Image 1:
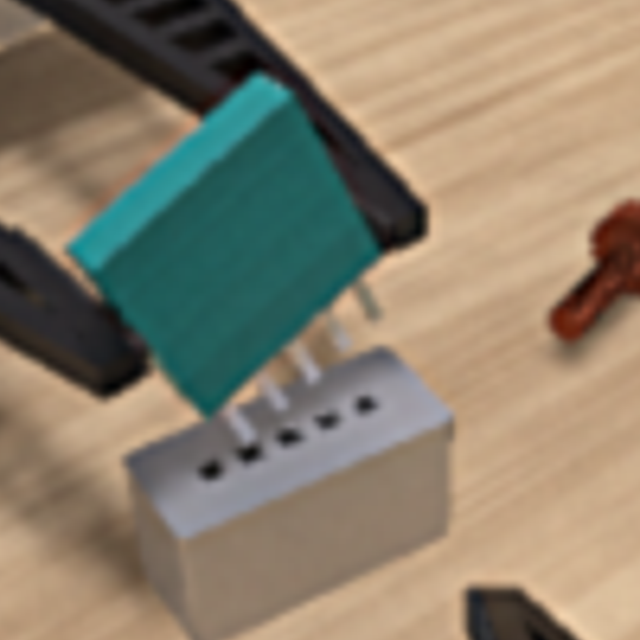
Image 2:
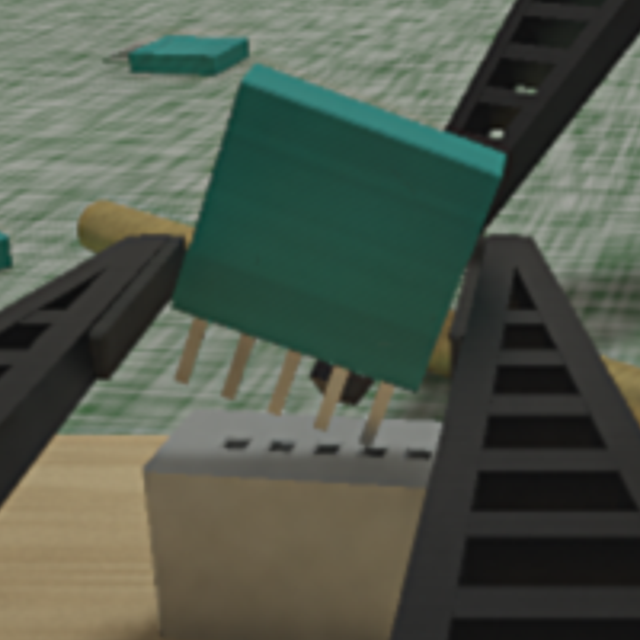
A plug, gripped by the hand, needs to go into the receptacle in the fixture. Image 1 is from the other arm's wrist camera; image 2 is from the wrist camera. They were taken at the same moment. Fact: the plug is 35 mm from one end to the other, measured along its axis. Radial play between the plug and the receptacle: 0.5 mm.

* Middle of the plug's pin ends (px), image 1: [312, 375]
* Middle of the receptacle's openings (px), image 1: [289, 435]
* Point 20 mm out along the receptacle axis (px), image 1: [279, 298]
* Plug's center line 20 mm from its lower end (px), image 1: [240, 265]
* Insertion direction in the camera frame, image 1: [0.04, 0.65, 0.76]
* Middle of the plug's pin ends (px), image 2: [275, 410]
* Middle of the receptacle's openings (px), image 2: [326, 447]
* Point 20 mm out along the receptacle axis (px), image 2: [315, 273]
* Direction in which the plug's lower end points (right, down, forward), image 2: [-0.36, 0.86, 0.36]
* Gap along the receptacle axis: 5.2 mm
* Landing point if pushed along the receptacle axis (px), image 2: [278, 454]
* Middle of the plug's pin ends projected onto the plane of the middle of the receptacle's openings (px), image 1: [314, 408]
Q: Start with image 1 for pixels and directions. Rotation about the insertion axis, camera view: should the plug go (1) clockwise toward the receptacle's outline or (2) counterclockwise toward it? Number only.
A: 1
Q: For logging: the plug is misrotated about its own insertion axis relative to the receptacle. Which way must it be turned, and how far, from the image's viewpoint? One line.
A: clockwise 7 degrees
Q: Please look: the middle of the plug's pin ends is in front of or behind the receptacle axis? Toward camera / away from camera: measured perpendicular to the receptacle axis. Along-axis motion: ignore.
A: Behind
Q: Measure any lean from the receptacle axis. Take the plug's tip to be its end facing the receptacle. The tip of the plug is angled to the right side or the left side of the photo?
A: It is angled to the right side.
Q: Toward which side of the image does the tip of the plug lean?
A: Right
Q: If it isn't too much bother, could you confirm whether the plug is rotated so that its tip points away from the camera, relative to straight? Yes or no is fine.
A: Yes
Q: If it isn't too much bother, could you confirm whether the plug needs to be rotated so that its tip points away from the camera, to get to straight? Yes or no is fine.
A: No
